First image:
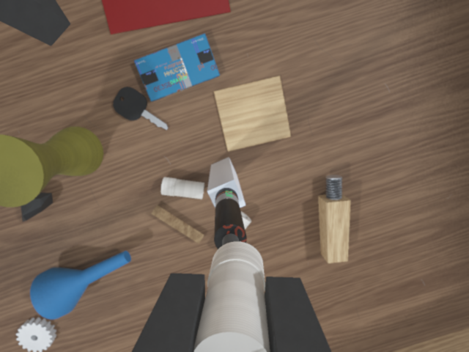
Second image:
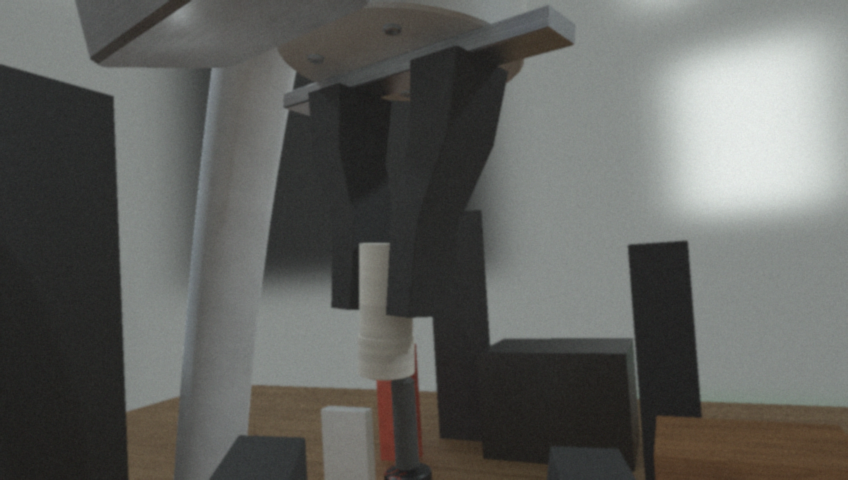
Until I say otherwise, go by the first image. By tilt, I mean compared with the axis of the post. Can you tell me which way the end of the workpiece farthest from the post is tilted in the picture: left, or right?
Left

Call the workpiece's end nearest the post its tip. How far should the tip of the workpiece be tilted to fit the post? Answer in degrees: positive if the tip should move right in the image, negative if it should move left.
-6°

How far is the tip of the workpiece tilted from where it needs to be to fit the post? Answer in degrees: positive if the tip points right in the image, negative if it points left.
+6°

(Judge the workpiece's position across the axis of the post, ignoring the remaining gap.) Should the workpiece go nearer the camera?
No

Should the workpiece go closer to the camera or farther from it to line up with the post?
Farther

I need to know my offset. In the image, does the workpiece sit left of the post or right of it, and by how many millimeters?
Right of it, 2 mm
